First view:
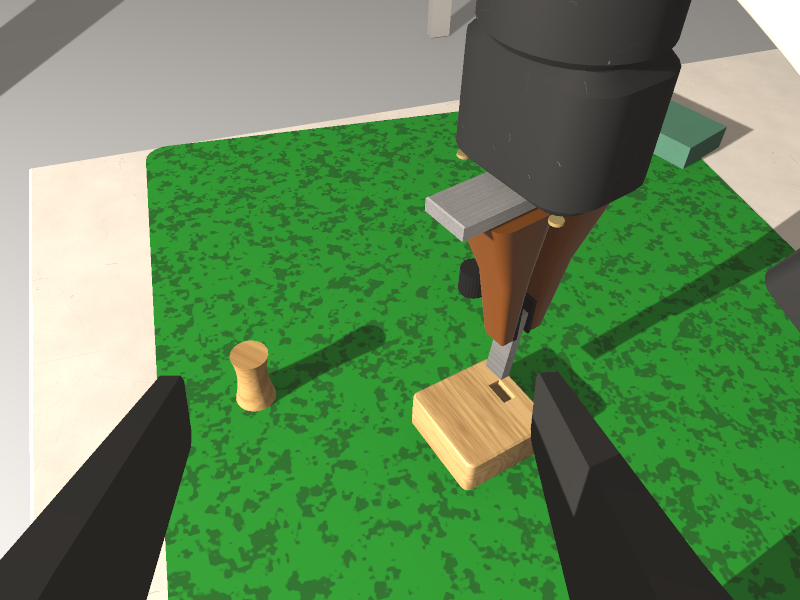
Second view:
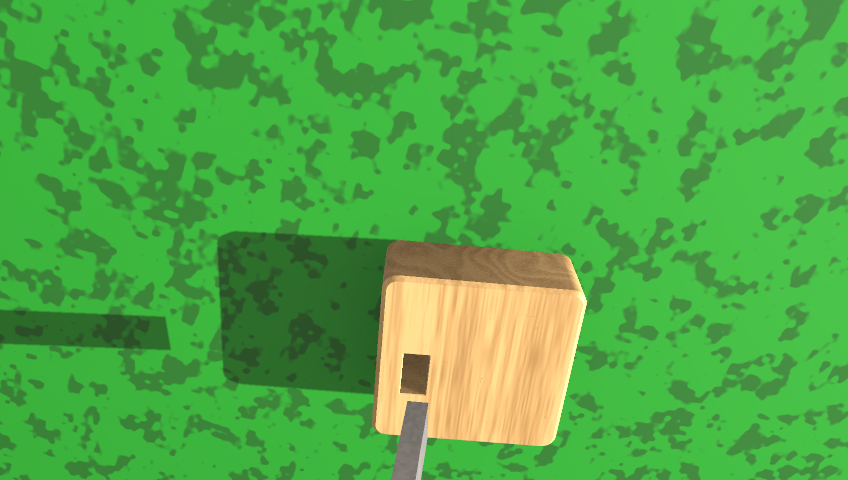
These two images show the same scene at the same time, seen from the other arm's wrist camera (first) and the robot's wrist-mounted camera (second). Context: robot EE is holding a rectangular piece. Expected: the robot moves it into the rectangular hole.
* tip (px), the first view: [497, 370]
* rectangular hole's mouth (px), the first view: [501, 391]
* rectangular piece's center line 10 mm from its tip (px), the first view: [501, 354]
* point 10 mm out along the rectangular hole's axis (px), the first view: [504, 376]
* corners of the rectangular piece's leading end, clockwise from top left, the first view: [485, 365], [493, 361], [508, 376], [500, 380]
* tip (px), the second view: [417, 419]
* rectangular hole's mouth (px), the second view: [414, 374]
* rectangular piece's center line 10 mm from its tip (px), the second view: [411, 452]
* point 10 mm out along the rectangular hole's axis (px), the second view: [413, 403]
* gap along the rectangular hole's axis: 10.5 mm
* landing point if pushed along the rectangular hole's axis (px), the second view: [418, 388]
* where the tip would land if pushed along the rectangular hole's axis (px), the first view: [494, 386]

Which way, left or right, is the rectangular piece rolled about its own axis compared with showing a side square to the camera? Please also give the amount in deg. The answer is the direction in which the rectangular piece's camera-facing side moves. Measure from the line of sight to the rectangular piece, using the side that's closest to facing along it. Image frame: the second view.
7 degrees left

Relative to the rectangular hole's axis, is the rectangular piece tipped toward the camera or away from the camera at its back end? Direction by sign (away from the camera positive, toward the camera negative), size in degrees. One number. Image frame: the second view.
0

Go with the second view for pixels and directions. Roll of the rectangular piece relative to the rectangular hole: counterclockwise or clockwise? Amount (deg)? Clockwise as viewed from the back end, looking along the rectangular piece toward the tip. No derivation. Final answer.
4 degrees counterclockwise

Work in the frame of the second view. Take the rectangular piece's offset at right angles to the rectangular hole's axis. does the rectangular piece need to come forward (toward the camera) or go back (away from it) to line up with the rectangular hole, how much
forward, 4.0 mm

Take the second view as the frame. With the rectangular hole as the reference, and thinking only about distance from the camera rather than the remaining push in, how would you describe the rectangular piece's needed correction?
Closer to the camera

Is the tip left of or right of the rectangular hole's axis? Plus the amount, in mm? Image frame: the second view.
0.9 mm right

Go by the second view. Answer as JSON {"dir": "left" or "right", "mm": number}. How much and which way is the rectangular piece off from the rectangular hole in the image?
{"dir": "right", "mm": 0.9}

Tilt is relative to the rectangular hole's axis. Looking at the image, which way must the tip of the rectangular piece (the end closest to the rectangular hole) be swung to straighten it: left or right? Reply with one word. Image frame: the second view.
left
